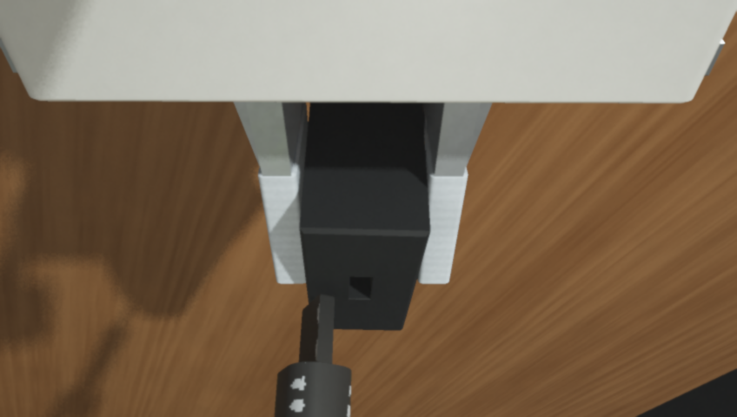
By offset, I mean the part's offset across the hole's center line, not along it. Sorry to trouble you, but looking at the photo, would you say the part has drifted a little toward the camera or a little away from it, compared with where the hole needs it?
away
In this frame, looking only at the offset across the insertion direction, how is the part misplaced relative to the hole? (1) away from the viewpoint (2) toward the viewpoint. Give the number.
1
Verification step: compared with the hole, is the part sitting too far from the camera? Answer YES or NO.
YES
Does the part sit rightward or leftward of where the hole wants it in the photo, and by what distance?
Leftward, 8.1 mm
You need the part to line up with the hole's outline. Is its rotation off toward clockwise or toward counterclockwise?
It's off toward clockwise.
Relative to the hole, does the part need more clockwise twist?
No.
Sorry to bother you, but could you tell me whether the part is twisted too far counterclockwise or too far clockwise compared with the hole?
Clockwise
